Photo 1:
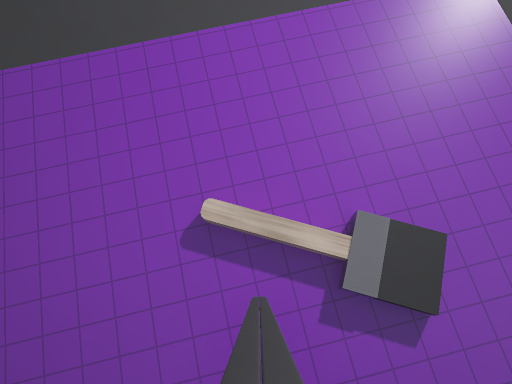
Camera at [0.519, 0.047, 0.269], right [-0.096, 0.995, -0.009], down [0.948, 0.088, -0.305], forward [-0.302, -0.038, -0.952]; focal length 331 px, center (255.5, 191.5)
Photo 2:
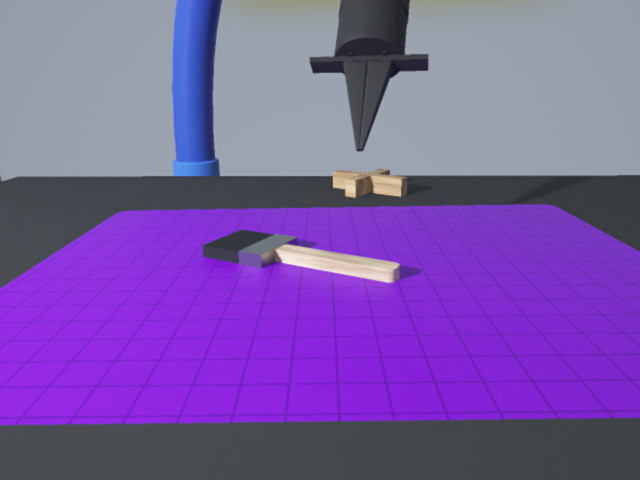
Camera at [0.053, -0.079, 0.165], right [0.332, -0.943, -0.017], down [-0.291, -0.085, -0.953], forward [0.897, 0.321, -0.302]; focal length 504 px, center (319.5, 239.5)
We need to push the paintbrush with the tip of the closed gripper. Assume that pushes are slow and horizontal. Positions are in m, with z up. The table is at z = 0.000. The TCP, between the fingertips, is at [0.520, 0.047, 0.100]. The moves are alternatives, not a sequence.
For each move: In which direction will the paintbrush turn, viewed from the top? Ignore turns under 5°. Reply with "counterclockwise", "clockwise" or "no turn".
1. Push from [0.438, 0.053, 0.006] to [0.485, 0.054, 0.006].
counterclockwise
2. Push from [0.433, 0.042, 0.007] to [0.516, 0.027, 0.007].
counterclockwise
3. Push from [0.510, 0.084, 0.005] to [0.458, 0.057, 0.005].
clockwise
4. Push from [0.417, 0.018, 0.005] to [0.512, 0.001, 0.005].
counterclockwise
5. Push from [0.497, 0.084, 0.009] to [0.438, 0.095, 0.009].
clockwise
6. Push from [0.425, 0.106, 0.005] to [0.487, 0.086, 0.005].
counterclockwise
